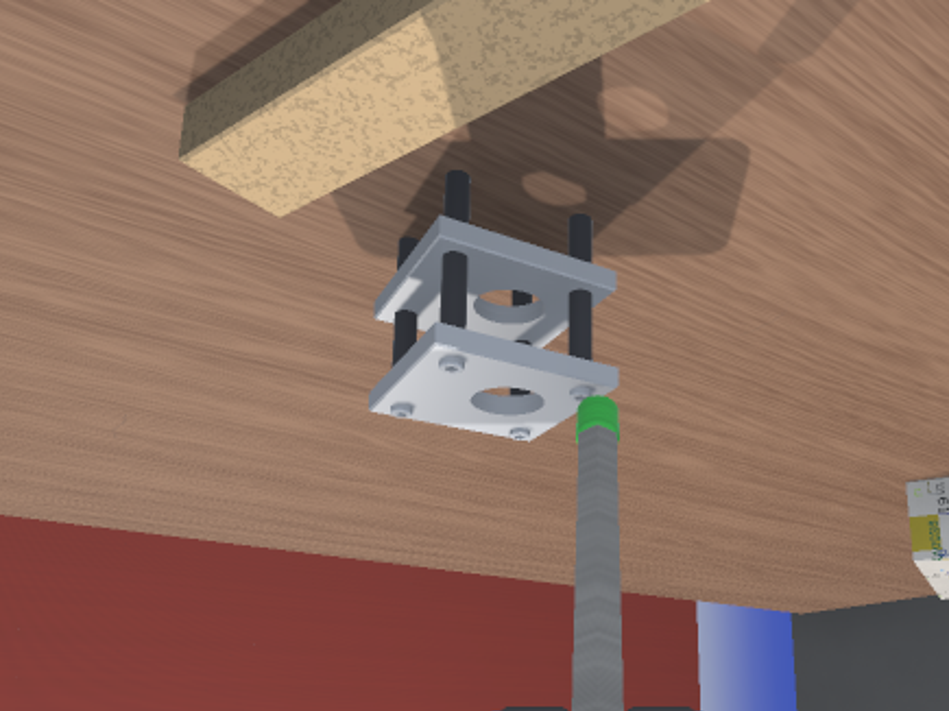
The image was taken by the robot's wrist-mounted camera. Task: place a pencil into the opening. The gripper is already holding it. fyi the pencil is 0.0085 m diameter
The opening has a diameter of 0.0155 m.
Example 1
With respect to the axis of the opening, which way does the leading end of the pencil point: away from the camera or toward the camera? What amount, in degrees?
away, 31°
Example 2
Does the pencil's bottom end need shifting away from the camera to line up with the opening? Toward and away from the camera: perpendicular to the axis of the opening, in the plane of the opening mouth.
yes
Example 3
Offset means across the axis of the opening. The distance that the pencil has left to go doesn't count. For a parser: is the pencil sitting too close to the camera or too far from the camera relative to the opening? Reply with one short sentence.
It is too close to the camera.
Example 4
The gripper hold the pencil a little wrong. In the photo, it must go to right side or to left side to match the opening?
Left side
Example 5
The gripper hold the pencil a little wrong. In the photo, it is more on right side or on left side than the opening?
Right side
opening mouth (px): (507, 401)
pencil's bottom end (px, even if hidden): (597, 409)
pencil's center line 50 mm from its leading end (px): (597, 598)
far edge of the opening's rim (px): (509, 415)
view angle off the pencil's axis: 37°
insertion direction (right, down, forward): [-0.01, -0.97, 0.24]
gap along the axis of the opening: 3.7 mm
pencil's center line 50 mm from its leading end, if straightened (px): (599, 658)
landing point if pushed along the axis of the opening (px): (597, 392)
